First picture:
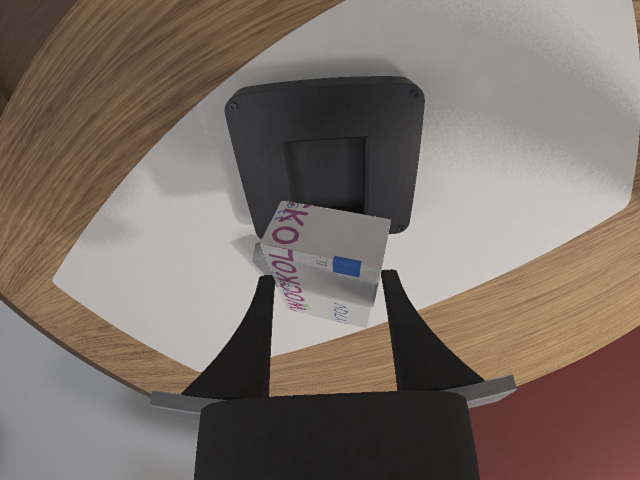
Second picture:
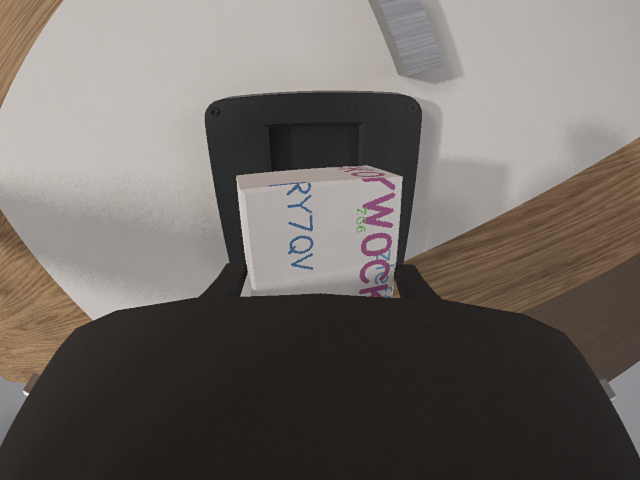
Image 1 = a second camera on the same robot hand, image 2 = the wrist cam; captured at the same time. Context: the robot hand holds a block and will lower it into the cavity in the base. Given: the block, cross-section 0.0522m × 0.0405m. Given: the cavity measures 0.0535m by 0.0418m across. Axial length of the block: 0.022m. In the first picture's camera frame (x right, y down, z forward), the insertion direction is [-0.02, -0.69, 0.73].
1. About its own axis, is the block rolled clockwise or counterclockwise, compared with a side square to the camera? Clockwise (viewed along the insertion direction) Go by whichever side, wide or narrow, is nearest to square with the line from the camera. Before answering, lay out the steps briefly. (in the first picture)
Across its leading end, its midline runs from x=294, y=241 to x=381, y=258
Square to the camera, that would run from x=294, y=235 to x=379, y=263
So it's rolled about 11° counterclockwise
Answer: Counterclockwise

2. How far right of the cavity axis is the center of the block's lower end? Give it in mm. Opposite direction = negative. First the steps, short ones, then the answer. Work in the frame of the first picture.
Leading end at x=337, y=249, cavity at x=329, y=184
Gap along the axis ≈ 54.9 mm
Pushed straight in, it lands at x=331, y=180
Its miss has a component of 2.2 px right
Scale that way ≈ 1.76 px/mm
Offset = 2.2 / 1.76 = 1.2 mm
Answer: 1.2

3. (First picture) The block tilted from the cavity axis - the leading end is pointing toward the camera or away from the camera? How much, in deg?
Toward, 9°

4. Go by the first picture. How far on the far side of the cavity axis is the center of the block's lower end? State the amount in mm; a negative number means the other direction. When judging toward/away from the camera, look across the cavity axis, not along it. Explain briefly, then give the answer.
The first picture: leading end at x=337, y=249, cavity at x=329, y=184
The second picture: leading end at x=307, y=249, cavity at x=314, y=181
Let g be the gap along the axis, d the offset away from the first picture's camera, and s the offset to the right in the first picture
s ≈ 1.2 mm
In the first picture it looks 27.7 mm out along the axis: 0.54 g + 0.84 d - 0.01 s = 27.7
In the second picture it looks 21.9 mm out along the axis: 0.36 g - 0.93 d + 0.09 s = 21.9
Solving: g = 54.8 mm, d = -2.2 mm
Answer: -2.2
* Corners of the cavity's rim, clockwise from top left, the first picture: x=286, y=144, x=366, y=139, x=364, y=218, x=298, y=222
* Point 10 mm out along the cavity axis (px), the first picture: x=330, y=194
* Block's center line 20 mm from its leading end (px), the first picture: x=323, y=290
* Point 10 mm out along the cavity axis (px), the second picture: x=314, y=189
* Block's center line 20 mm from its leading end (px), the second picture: x=327, y=278
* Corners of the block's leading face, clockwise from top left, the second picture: x=239, y=178, x=363, y=168, x=358, y=301, x=257, y=321
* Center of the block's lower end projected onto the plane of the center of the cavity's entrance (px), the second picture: x=312, y=186
